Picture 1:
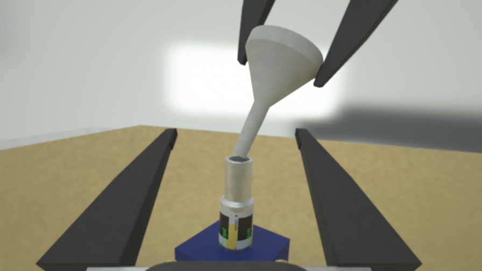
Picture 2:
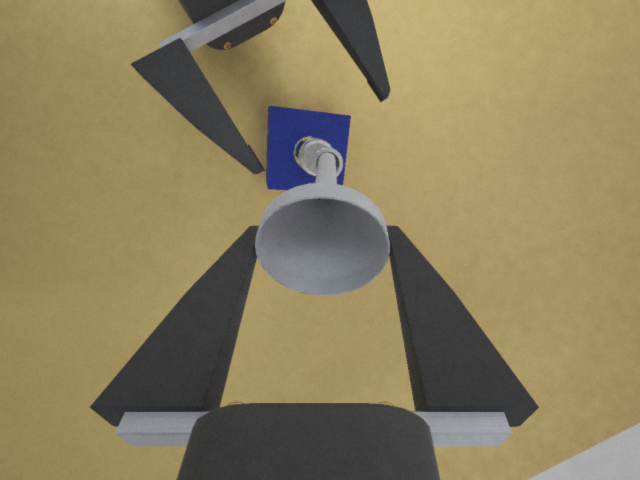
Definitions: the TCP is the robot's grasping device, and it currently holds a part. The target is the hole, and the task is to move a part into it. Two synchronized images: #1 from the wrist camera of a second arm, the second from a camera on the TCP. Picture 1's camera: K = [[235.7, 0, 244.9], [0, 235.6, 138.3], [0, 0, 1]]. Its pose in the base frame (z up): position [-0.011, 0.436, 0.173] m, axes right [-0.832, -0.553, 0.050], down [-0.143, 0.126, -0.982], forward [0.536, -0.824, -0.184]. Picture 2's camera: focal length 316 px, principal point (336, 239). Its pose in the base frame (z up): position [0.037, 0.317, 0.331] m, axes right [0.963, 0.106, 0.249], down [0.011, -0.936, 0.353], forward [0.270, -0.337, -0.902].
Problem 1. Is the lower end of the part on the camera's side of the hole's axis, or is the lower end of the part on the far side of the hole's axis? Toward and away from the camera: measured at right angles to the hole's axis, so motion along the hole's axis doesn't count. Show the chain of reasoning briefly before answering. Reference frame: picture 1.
Picture 1: tip at (238, 155), hole at (239, 158)
Picture 2: tip at (327, 160), hole at (327, 164)
Let g be the gap along the axis, d the offset away from picture 1's camera, and s the offset to the right in picture 1
s ≈ -0.5 mm
In picture 1 it looks 2.3 mm out along the axis: 0.96 g + 0.27 d = 2.3
In picture 2 it looks -1.6 mm out along the axis: 0.26 g + 0.84 d - 0.48 s = -1.6
Solving: g = 3.3 mm, d = -3.2 mm
Answer: camera's side
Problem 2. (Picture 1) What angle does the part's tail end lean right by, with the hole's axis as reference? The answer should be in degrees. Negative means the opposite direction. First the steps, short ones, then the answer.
Tip at (238, 155)
50 mm back along its center line: (265, 94)
If it were straight, that would be at (242, 87)
The difference has a component of 24.9 px right
At about 1.37 px/mm, that's 24.9 / 1.37 = 18.2 mm
Its tail end leans asin(18.2 / 50) = 21° that way, so its tip points left
Answer: +21
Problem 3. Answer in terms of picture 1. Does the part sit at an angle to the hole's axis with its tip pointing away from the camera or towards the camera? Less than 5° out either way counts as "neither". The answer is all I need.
towards
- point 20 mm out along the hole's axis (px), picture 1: (240, 132)
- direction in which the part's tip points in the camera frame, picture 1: [-0.41, 0.91, -0.02]
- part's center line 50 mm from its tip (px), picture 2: (325, 204)
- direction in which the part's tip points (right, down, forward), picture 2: [0.00, -0.65, 0.76]
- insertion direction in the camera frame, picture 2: [-0.25, -0.35, 0.90]
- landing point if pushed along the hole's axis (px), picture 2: (326, 159)
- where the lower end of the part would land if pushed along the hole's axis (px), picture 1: (238, 159)
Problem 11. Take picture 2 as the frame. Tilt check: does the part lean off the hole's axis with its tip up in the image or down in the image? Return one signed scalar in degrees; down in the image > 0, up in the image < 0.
-19
